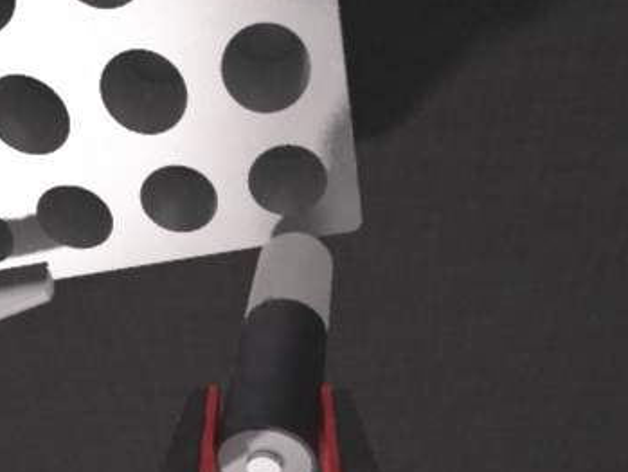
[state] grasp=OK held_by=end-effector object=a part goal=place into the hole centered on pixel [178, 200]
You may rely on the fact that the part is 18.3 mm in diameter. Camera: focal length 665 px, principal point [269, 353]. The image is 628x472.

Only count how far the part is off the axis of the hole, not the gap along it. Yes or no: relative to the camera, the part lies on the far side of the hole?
Yes
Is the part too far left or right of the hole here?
right
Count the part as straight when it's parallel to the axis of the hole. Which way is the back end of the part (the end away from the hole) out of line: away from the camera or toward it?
Toward it
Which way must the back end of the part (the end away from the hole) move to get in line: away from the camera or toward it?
Away from the camera
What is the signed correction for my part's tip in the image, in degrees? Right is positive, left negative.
-7.1°
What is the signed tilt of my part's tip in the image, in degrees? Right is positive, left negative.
7.1°
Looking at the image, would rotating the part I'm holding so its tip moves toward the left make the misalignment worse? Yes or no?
No
